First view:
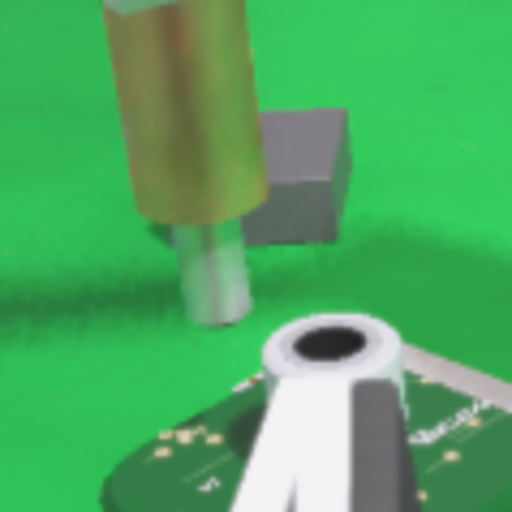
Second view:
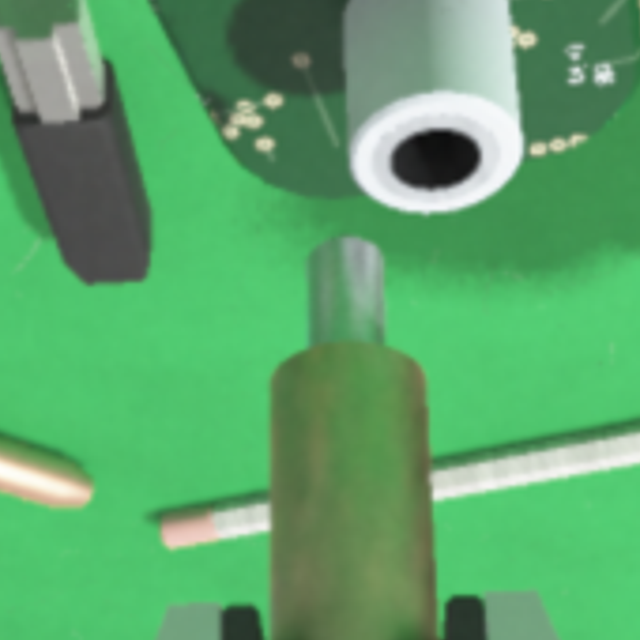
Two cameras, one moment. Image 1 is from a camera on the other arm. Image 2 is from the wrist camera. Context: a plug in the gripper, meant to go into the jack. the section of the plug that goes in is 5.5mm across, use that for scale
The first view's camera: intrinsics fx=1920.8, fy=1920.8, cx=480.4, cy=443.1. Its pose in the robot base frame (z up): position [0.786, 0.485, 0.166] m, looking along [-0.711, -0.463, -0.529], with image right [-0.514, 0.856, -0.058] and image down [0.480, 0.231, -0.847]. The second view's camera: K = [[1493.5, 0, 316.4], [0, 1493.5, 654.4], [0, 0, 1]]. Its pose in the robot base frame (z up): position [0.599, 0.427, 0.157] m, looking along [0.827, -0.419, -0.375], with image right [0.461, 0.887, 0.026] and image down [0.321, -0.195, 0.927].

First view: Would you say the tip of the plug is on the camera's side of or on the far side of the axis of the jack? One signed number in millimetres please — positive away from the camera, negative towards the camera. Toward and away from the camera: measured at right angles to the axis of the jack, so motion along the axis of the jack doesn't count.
+2.9
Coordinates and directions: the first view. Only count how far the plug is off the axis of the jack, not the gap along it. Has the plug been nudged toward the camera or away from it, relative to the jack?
Away from it
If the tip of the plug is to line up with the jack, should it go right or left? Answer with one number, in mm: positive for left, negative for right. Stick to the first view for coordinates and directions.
-8.8
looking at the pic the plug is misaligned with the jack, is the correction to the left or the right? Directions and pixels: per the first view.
to the right
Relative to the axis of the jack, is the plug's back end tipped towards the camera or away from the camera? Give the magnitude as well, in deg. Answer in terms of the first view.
Away, 0.7°
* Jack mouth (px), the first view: (330, 344)
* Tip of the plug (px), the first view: (219, 318)
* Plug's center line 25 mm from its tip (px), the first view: (177, 28)
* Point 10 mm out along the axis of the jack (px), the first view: (317, 235)
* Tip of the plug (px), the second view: (344, 253)
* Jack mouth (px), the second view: (435, 159)
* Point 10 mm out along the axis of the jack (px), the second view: (444, 284)
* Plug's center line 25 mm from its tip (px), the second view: (352, 572)
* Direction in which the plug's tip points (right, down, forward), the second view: [-0.01, -0.93, 0.38]
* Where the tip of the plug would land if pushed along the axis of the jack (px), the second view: (343, 228)
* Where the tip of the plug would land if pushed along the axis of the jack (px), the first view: (223, 340)
